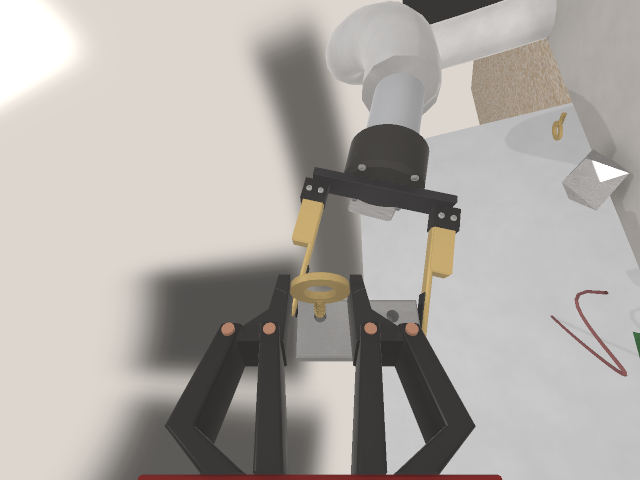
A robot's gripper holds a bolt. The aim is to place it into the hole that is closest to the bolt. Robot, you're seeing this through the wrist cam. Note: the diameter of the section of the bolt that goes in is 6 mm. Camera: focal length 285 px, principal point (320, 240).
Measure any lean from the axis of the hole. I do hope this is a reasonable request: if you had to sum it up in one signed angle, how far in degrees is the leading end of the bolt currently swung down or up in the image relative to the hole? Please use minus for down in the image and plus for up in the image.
-6°
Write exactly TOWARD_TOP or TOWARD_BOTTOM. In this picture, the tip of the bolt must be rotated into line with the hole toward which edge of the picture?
TOWARD_TOP
